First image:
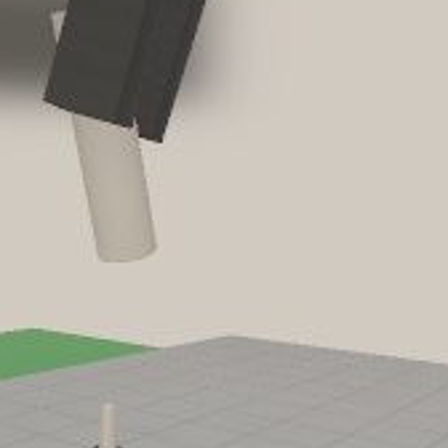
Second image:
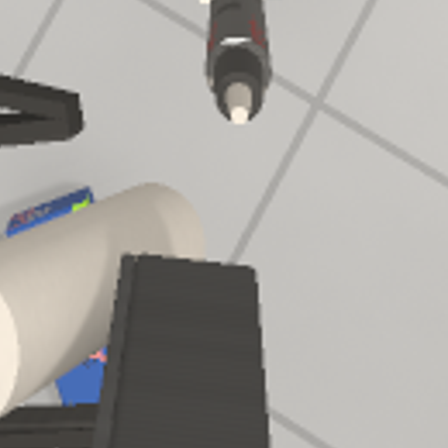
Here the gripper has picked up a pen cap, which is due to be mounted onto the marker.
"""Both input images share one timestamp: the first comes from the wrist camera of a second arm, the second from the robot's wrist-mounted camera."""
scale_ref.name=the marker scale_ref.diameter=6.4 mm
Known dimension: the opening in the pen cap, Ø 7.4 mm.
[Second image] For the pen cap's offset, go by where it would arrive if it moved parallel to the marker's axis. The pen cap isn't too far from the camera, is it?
Yes, it is.
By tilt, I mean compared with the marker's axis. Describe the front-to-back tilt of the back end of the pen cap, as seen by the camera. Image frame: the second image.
Leaning toward the camera
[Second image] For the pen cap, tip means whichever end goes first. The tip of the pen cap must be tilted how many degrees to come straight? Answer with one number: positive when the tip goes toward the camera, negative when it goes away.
+8°
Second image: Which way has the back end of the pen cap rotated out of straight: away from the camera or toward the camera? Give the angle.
Toward the camera, 8°
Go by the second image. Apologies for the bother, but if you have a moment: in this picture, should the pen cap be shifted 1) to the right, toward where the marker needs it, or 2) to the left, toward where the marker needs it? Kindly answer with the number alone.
1
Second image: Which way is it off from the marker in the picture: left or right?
Left
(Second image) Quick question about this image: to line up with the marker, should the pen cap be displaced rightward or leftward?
It should be displaced rightward.
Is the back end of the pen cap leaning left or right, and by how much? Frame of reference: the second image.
Left, 17°
